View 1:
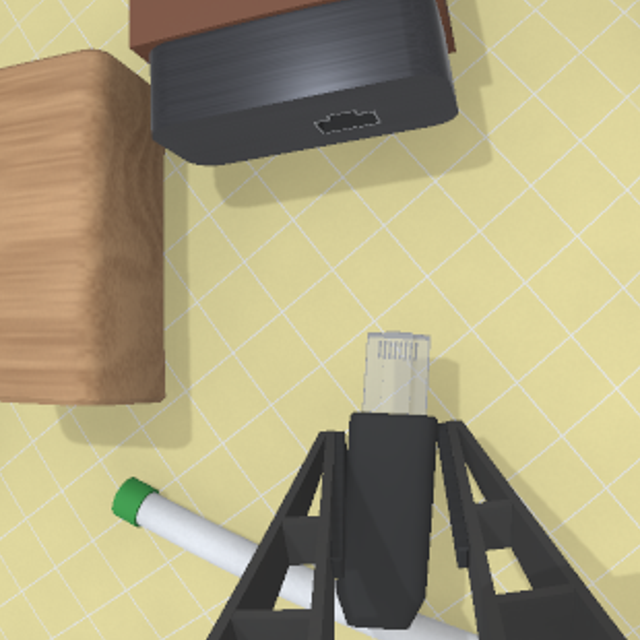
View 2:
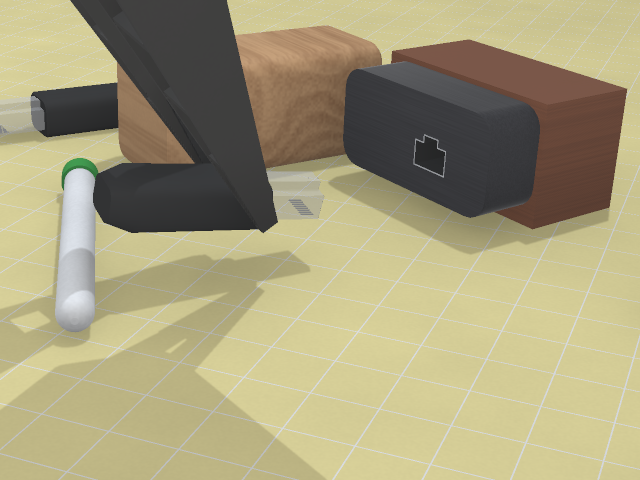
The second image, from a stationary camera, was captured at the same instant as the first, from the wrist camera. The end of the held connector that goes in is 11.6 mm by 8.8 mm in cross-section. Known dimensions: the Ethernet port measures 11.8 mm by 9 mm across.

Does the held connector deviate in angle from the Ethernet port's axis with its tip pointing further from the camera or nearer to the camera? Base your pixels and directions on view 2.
nearer

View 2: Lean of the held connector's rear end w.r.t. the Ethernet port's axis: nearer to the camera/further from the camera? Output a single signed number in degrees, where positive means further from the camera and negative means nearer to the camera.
5

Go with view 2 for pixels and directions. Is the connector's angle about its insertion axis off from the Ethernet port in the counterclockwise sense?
No.

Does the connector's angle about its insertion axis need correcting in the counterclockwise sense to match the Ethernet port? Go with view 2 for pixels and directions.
Yes.

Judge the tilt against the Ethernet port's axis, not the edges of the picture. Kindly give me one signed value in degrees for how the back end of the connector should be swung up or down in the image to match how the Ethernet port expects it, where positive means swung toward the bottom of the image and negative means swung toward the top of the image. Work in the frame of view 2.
+11°

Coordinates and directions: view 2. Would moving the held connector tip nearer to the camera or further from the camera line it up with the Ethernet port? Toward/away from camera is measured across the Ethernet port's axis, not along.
further

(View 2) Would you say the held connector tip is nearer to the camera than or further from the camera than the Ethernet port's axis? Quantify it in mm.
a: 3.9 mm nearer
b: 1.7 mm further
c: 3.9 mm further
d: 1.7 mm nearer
a

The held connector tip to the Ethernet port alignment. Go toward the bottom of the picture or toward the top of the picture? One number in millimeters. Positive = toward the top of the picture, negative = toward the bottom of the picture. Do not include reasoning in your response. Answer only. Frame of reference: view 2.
2.9
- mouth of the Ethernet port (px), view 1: (347, 122)
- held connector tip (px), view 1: (398, 336)
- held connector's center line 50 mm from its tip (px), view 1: (380, 600)
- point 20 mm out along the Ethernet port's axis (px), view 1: (359, 218)
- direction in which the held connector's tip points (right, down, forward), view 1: [0.08, -0.92, 0.38]
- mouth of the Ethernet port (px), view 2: (429, 157)
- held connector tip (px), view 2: (311, 195)
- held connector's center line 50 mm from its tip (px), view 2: (121, 197)
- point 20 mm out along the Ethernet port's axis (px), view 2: (372, 170)
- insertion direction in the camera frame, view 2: [0.80, -0.20, 0.56]
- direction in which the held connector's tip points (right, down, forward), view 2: [0.87, -0.03, 0.49]
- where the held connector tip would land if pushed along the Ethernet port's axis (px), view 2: (441, 166)
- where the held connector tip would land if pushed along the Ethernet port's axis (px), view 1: (371, 119)
